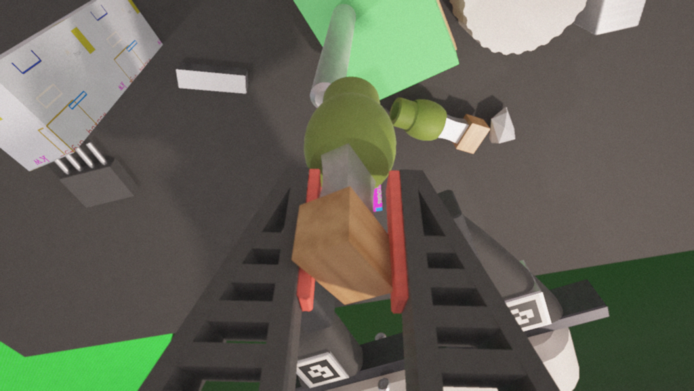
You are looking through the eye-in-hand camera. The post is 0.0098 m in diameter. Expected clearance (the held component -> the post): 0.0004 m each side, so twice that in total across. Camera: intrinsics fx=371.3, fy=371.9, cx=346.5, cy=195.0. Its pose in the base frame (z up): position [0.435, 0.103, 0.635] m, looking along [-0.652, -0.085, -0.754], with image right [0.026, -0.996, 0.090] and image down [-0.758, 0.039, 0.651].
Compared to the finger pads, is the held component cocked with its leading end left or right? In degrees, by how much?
0°

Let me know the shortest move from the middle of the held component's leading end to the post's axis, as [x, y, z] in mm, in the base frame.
[-2.0, 7.5, -1.5]

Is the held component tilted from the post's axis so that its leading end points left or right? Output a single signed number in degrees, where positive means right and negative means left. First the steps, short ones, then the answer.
Leading end at (351, 101)
50 mm back along its center line: (347, 246)
If it were straight, that would be at (332, 245)
The difference has a component of 14.8 px right
At about 5.2 px/mm, that's 14.8 / 5.2 = 2.8 mm
Its tail end leans asin(2.8 / 50) = 3° that way, so its leading end points left
Answer: -3

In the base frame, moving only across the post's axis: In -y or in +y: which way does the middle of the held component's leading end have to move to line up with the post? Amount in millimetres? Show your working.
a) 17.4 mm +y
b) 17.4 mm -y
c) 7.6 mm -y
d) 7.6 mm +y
Move right ≈ -7.3 mm, along [-0.15, -0.98, 0.15]
Move away from the camera ≈ 3.1 mm, along [-0.98, 0.13, -0.13]
y: -7.3 × -0.98 + 3.1 × 0.13 = 7.6 mm
Answer: d

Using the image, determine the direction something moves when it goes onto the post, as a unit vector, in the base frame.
[0.10, -0.17, -0.98]

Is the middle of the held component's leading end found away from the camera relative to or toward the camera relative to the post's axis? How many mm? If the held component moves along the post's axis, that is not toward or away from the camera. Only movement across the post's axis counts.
toward, 3.1 mm

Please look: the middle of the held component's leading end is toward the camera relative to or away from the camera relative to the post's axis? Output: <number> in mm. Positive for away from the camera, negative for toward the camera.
-3.1

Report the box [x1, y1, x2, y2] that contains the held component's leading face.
[323, 76, 379, 125]

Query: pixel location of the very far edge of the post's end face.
(324, 109)

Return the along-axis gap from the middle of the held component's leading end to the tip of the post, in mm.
3.1 mm

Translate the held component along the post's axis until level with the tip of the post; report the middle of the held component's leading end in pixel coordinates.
(351, 96)

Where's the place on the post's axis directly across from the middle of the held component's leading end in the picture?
(324, 106)
